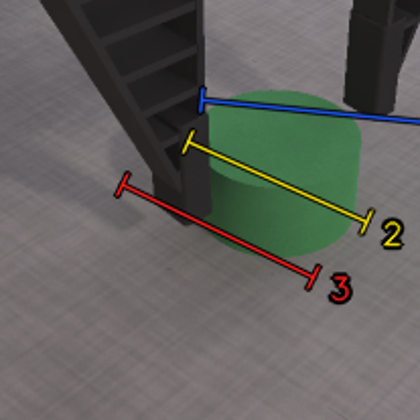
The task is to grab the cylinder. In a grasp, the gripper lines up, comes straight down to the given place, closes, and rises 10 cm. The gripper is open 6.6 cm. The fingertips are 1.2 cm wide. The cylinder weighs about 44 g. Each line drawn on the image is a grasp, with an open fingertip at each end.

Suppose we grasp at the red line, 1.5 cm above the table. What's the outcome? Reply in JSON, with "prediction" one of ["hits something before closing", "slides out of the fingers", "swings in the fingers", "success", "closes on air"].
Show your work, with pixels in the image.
Open fingertips: [122, 184] and [313, 277]
Way in: clear.
Between the pads: nothing. They close 0.4 cm to the side of it.
Answer: {"prediction": "closes on air"}
